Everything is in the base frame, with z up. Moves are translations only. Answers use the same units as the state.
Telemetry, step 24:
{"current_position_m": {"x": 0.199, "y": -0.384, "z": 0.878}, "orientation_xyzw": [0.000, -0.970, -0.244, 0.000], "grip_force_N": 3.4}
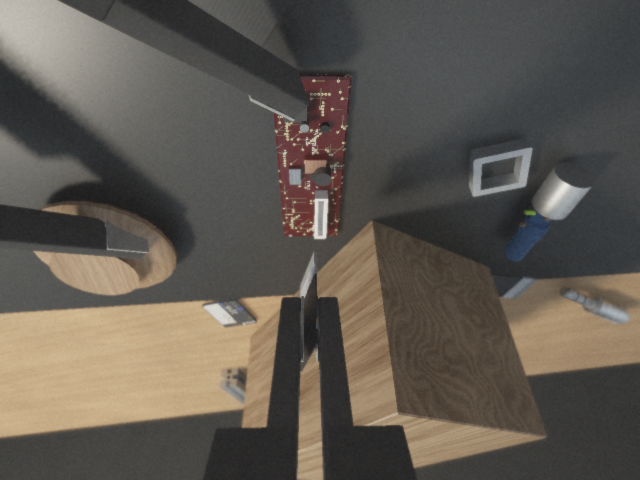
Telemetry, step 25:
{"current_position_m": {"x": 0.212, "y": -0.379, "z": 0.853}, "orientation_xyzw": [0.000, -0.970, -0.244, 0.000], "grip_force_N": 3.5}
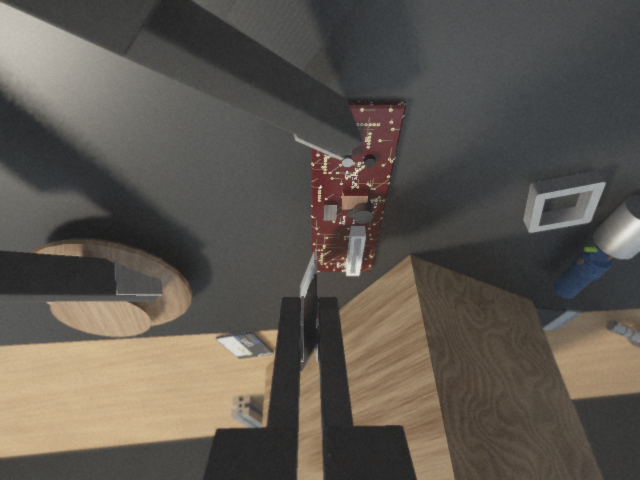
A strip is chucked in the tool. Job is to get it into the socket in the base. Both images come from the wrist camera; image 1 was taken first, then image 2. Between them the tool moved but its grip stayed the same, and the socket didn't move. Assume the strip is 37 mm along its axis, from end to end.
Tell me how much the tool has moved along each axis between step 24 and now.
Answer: {"x": 0.013, "y": 0.005, "z": -0.025}

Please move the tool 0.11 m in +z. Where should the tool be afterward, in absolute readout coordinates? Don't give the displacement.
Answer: {"x": 0.212, "y": -0.379, "z": 0.963}
